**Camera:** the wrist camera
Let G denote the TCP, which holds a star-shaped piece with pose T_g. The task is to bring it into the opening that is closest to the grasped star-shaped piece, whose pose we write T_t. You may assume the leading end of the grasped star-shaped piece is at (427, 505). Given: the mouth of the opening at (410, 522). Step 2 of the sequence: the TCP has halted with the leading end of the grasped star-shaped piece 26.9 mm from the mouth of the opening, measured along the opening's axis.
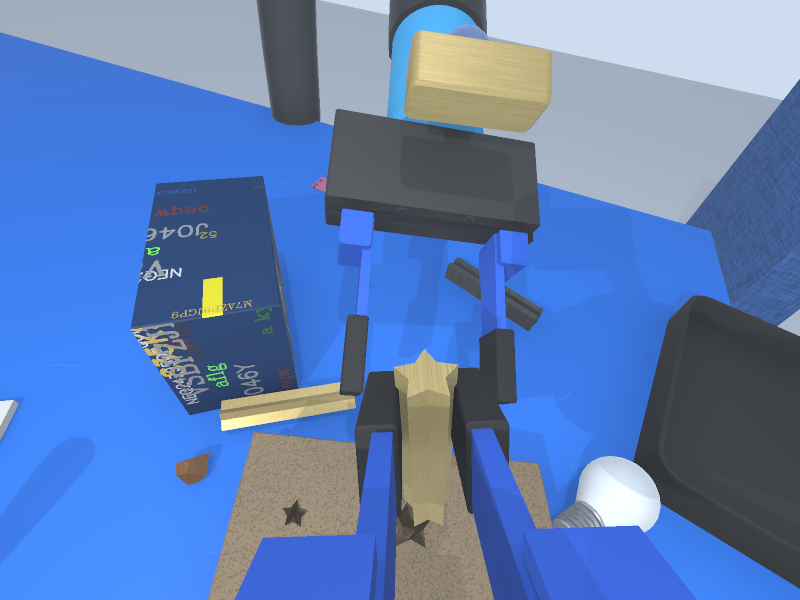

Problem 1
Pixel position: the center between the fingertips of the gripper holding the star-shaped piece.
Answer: (425, 404)
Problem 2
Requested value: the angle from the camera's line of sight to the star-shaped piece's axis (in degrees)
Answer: 23°
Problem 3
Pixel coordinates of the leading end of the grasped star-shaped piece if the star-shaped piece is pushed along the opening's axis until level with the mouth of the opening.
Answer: (407, 522)
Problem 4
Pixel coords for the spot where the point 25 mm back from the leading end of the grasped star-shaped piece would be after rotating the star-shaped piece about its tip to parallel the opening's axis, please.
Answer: (450, 485)
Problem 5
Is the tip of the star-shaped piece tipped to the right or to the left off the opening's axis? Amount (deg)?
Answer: right, 17°
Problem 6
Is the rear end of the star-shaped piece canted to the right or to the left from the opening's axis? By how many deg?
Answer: left, 17°
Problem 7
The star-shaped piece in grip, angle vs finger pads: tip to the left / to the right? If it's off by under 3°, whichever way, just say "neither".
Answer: neither
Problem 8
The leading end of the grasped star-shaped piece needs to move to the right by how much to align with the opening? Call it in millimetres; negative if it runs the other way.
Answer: 1
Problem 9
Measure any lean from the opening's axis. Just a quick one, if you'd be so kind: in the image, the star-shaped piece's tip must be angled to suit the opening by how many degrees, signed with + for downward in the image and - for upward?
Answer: -9°
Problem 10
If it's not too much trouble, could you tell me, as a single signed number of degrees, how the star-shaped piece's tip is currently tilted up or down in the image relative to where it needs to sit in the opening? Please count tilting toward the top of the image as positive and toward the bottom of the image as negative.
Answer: -9°
